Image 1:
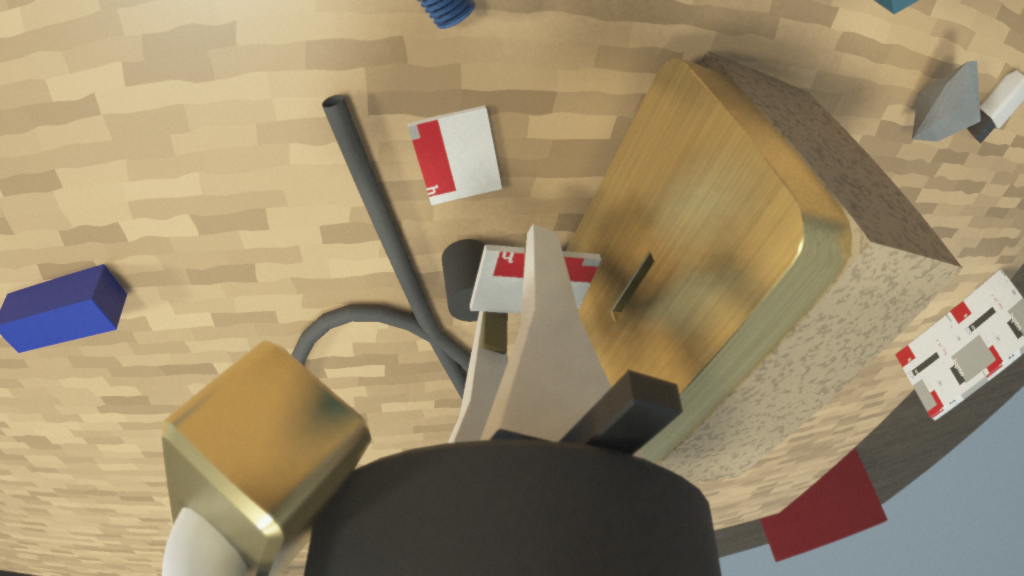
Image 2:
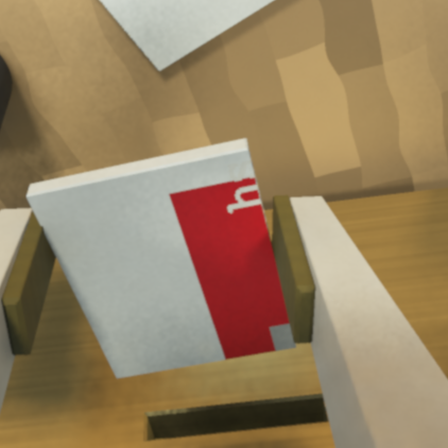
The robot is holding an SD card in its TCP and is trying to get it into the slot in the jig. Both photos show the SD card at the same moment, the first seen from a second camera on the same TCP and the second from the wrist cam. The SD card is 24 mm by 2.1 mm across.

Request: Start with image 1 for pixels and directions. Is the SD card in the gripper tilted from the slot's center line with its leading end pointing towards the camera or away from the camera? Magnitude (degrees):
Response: 6.9 degrees towards

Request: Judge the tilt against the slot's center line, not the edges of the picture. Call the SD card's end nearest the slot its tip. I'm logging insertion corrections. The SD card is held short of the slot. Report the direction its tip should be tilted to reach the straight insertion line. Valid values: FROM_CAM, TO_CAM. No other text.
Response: FROM_CAM

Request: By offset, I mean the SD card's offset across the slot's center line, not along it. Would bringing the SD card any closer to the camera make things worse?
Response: No

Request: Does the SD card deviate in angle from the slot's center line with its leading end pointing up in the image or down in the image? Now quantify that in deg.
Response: 1.8 degrees up

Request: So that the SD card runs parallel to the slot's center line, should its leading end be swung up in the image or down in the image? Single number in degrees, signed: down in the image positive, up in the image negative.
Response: 1.8
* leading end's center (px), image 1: (587, 286)
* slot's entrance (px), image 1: (631, 287)
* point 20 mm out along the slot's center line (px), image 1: (570, 281)
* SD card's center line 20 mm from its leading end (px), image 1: (519, 282)
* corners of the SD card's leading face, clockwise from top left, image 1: (600, 254), (601, 259), (576, 316), (574, 311)
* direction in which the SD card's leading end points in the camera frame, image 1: [0.97, 0.06, 0.23]
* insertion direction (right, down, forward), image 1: [0.93, 0.09, 0.35]
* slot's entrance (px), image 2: (235, 417)
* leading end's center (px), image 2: (205, 357)
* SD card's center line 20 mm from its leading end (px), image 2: (165, 248)
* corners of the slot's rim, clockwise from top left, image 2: (146, 414), (323, 395), (328, 419), (146, 438)
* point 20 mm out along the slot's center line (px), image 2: (219, 330)
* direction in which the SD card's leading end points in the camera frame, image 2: [0.24, 0.79, 0.57]
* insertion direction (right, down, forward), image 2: [0.14, 0.77, 0.63]
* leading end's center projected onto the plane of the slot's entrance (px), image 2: (216, 411)
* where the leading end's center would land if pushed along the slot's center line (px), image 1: (626, 290)
